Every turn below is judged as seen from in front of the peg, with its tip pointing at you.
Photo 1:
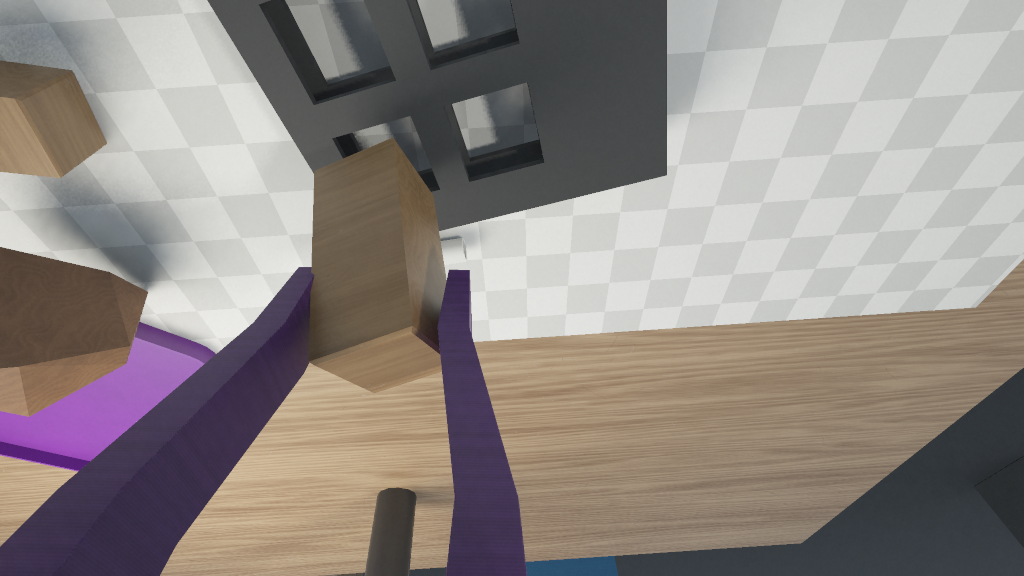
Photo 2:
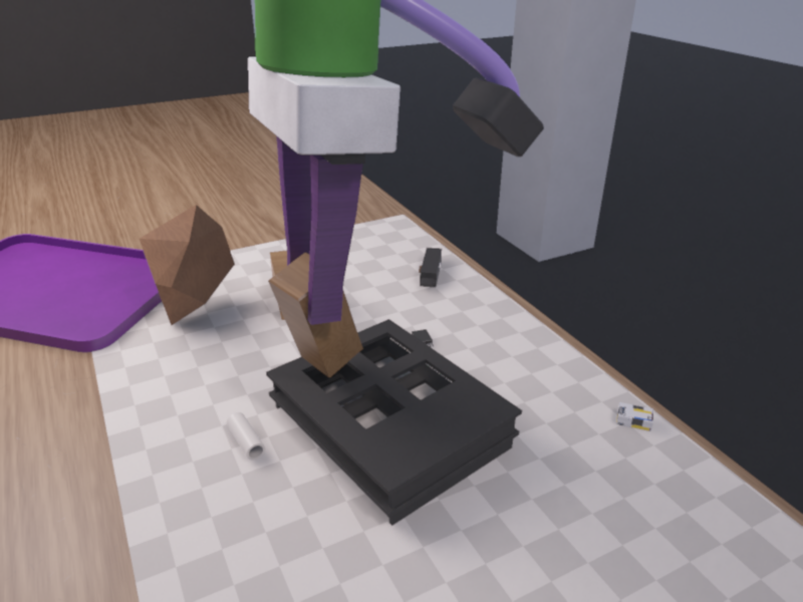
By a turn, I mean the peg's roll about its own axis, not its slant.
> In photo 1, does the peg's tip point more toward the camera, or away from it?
away
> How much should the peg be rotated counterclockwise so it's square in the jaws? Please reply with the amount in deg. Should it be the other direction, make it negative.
18
